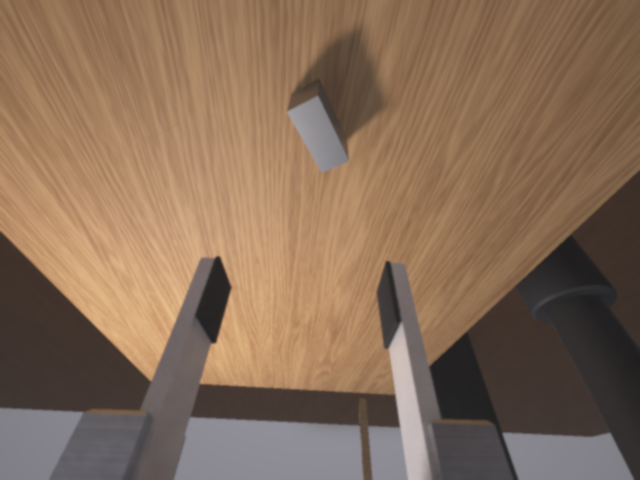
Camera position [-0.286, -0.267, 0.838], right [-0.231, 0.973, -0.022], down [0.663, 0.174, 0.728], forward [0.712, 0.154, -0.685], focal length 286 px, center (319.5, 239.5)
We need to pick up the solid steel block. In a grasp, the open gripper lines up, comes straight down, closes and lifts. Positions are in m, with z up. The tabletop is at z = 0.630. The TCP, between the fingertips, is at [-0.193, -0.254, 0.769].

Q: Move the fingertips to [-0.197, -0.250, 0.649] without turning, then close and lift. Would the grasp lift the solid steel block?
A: Yes.

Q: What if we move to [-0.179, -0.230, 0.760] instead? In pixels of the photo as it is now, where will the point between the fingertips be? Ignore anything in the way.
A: [349, 282]
